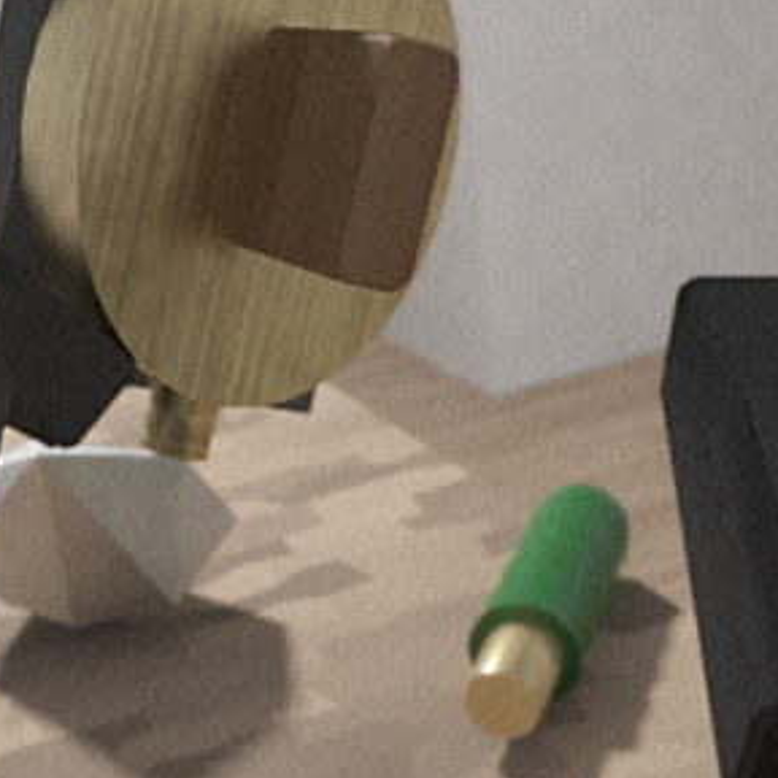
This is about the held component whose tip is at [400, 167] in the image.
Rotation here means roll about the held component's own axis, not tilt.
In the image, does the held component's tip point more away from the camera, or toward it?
Toward
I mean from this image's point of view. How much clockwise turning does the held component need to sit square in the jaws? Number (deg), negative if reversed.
29
